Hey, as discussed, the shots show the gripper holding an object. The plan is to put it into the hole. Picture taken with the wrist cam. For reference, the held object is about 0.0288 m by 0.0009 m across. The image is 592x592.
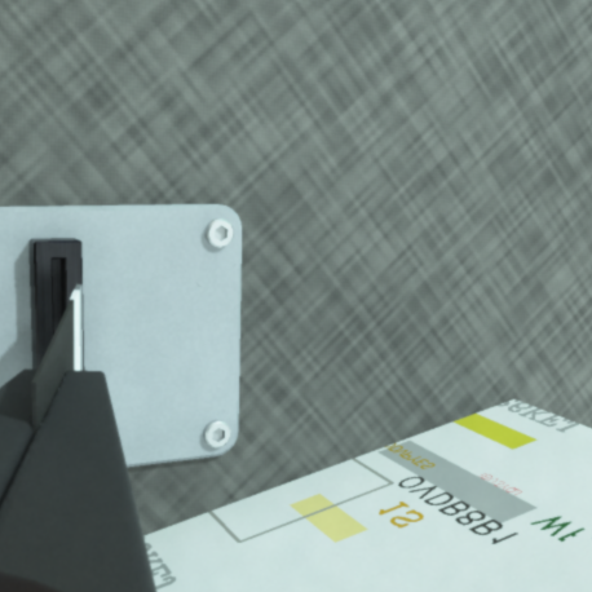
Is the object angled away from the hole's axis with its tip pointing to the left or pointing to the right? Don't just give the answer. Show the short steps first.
Tip at (80, 362)
10 mm back along its center line: (73, 382)
If it were straight, that would be at (93, 375)
The difference has a component of 20.0 px to the left
At about 5.86 px/mm, that's 20.0 / 5.86 = 3.4 mm
Its back end leans asin(3.4 / 10) = 20° that way, so its tip points to the right
Answer: right
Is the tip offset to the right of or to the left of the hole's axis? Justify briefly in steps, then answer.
Tip at (80, 362), hole at (60, 340)
Gap along the axis ≈ 6.7 mm
Pushed straight in, it lands at (71, 354)
Its miss has a component of 10.6 px to the right
Scale that way ≈ 5.37 px/mm
Offset = 10.6 / 5.37 = 2.0 mm
Answer: right
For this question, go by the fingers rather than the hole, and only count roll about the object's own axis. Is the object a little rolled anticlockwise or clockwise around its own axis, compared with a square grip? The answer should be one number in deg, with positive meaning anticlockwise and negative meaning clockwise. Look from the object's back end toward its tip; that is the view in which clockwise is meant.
0
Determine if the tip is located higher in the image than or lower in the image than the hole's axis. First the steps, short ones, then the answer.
Tip at (80, 362), hole at (60, 340)
Gap along the axis ≈ 6.7 mm
Pushed straight in, it lands at (71, 354)
Its miss has a component of 14.5 px toward the bottom of the picture
Scale that way ≈ 5.29 px/mm
Offset = 14.5 / 5.29 = 2.7 mm
Answer: lower
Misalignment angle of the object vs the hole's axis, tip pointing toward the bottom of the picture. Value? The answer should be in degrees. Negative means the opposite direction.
-6
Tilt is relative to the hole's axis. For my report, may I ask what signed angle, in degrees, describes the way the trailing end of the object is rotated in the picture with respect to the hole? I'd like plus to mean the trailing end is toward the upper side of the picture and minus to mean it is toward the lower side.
-6°
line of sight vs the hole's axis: 17°
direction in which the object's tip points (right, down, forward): [-0.03, -0.30, 0.95]
